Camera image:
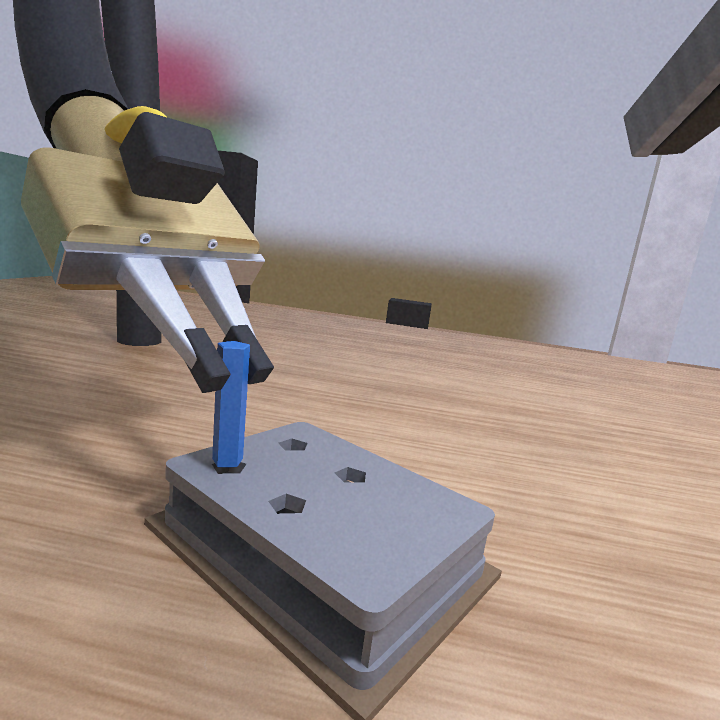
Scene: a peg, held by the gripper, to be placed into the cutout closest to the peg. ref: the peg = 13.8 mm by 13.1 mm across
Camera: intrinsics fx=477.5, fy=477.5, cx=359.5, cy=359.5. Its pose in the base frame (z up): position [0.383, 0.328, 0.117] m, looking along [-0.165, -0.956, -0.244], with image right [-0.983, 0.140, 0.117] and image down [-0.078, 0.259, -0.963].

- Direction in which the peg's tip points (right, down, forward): [-0.12, 0.96, 0.24]
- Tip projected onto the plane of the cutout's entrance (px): [227, 466]

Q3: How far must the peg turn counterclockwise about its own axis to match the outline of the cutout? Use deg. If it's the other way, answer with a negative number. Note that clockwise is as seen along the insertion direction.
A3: 0

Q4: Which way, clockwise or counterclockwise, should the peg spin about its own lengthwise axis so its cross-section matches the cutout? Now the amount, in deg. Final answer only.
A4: 0°

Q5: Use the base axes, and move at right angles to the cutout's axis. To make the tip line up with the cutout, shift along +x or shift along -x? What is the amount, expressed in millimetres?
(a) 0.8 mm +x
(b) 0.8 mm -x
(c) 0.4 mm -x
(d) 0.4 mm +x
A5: b

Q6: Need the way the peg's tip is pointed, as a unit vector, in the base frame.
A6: [0.00, 0.00, -1.00]

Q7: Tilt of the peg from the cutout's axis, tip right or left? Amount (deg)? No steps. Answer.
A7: 0°

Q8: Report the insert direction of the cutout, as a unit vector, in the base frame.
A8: [0.00, 0.00, -1.00]
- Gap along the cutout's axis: 2.5 mm
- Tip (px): [227, 461]
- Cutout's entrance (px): [229, 466]
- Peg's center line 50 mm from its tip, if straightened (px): [233, 356]

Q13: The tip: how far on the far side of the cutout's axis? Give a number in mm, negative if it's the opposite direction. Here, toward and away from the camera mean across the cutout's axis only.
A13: -0.1
